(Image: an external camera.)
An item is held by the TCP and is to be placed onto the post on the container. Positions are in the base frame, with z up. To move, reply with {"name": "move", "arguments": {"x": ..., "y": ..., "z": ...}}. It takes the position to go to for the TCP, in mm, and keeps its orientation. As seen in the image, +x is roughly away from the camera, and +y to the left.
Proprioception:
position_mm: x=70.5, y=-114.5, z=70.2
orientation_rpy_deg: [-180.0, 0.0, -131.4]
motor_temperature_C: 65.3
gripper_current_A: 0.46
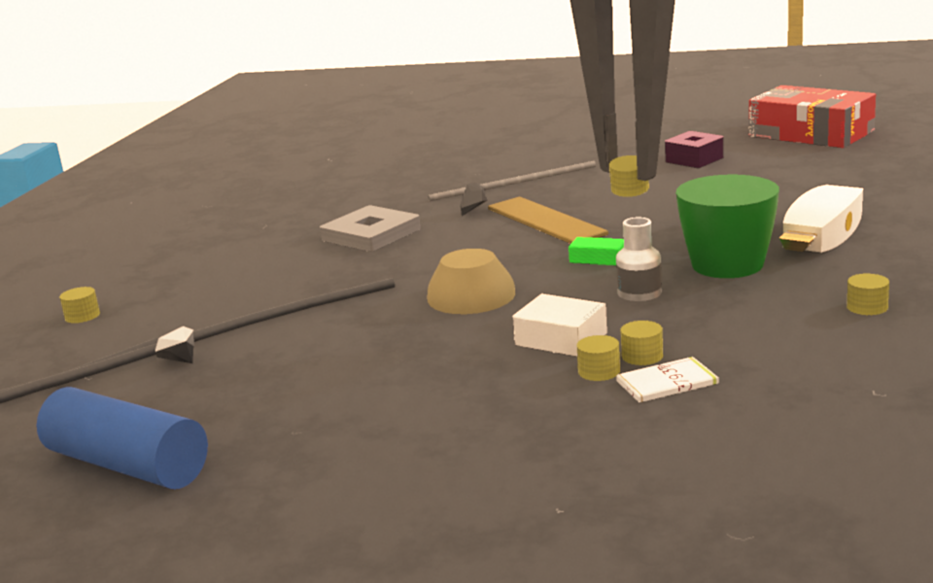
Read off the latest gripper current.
0.46 A
